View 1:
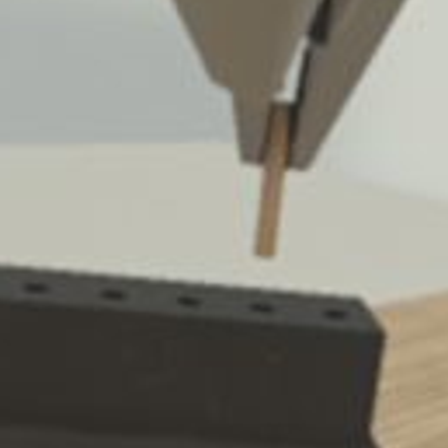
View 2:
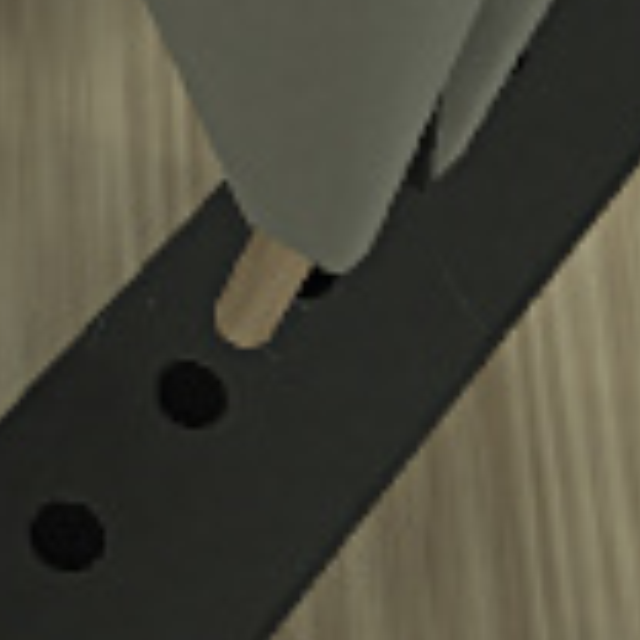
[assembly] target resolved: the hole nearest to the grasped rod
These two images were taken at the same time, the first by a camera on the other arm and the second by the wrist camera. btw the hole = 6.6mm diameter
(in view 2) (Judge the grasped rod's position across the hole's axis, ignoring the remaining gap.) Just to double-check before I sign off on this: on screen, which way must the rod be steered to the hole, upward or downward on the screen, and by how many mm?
Downward, 1.0 mm
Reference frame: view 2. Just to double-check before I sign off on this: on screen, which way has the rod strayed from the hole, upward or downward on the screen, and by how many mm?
Upward, 1.0 mm
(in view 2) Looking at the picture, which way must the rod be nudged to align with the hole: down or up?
Down
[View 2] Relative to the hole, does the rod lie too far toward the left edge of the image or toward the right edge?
It lies too far toward the right edge.
